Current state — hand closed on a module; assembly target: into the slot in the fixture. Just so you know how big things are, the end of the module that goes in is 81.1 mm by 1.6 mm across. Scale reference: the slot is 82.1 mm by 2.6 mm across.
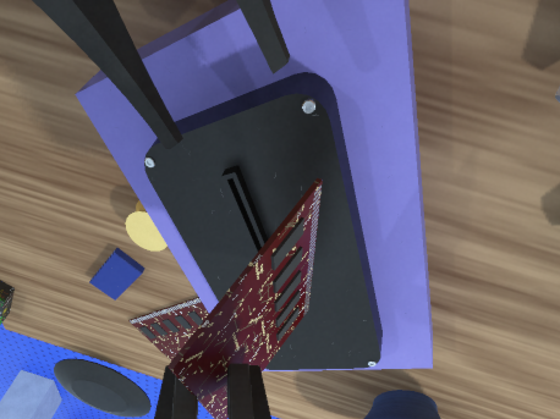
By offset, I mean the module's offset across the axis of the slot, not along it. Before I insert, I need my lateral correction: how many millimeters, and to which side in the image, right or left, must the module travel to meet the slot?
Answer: 19 mm, left

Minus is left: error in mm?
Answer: 19 mm

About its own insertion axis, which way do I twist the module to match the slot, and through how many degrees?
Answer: Counterclockwise, through 24 degrees.

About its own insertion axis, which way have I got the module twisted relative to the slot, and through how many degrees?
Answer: Clockwise, through 24 degrees.

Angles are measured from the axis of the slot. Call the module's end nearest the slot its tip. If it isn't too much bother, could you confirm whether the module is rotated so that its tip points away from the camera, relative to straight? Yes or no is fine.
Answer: No

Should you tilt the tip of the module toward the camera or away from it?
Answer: away

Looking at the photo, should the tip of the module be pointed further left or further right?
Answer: It should be pointed further left.

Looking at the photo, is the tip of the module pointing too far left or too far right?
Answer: It's pointing too far right.

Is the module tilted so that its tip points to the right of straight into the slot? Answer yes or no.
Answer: yes

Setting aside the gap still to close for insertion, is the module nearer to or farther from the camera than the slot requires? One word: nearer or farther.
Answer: nearer

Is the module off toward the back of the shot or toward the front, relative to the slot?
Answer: Toward the front
